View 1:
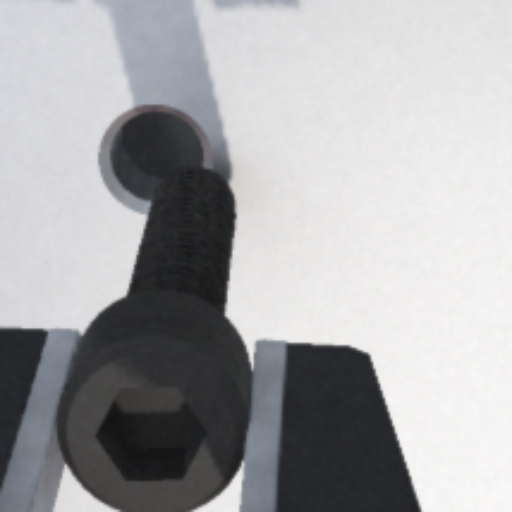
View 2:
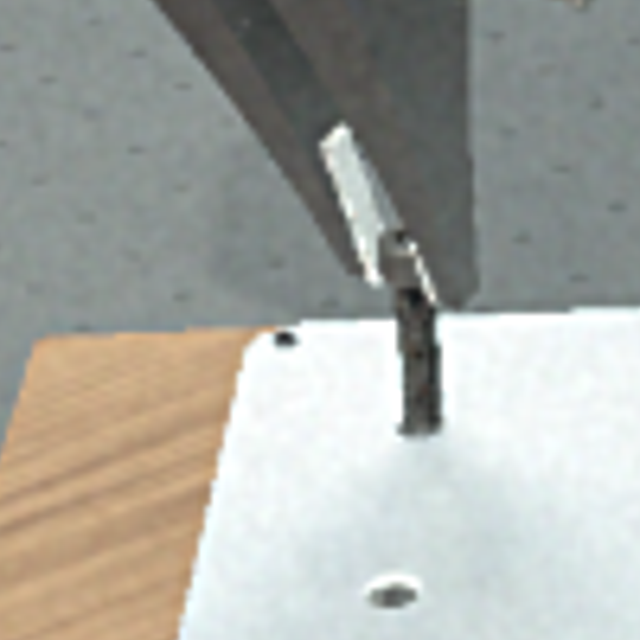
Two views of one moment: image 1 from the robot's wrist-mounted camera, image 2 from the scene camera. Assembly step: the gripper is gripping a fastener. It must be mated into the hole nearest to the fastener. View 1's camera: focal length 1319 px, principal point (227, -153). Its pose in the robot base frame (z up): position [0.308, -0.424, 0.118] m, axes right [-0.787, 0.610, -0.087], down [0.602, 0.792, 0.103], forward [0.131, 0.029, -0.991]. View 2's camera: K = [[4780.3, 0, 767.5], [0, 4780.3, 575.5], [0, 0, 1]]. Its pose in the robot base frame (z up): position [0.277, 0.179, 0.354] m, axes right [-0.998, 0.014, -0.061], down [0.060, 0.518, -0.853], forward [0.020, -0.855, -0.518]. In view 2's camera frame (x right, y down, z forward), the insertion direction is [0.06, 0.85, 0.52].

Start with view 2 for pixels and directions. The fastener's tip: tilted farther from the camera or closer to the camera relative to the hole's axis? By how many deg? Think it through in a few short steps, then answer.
If it were straight, the fastener would be seen about 61° from end-on
It's seen about 59° from end-on
Its back end leans 61 - 59 = 2° closer to the camera, so its tip points farther from the camera
Final answer: 2° farther

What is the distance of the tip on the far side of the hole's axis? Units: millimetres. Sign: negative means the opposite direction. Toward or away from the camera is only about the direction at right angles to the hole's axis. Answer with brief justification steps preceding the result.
View 2: tip at (424, 420), hole at (420, 423)
View 1: tip at (194, 205), hole at (155, 160)
Let g be the gap along the axis, d the offset away from view 2's camera, and s the offset to the right in view 2
s ≈ 0.7 mm
In view 2 it looks 0.5 mm out along the axis: 0.87 g + 0.48 d = 0.5
In view 1 it looks 3.7 mm across the axis (right is positive): -0.91 d + 0.41 s = 3.7
Solving: g = 2.6 mm, d = -3.8 mm
Final answer: -3.8

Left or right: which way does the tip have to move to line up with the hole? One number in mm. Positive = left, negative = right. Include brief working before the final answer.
Tip at (424, 420), hole at (420, 423)
Gap along the axis ≈ 2.6 mm
Pushed straight in, it lands at (426, 436)
Its miss has a component of 5.0 px right
Scale that way ≈ 7.15 px/mm
Offset = 5.0 / 7.15 = 0.7 mm
Final answer: 0.7
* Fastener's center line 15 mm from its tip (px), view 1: (176, 301)
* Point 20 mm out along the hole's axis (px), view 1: (105, 279)
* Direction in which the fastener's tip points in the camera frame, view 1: [0.05, -0.10, 0.99]
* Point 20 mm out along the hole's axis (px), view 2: (405, 298)
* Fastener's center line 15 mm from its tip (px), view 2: (417, 326)
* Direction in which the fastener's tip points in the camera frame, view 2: [0.03, 0.84, 0.54]
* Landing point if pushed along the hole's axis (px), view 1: (198, 192)

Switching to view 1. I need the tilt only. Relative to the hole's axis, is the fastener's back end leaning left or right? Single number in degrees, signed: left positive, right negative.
-2

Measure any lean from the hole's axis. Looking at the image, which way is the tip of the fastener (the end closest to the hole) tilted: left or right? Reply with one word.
left
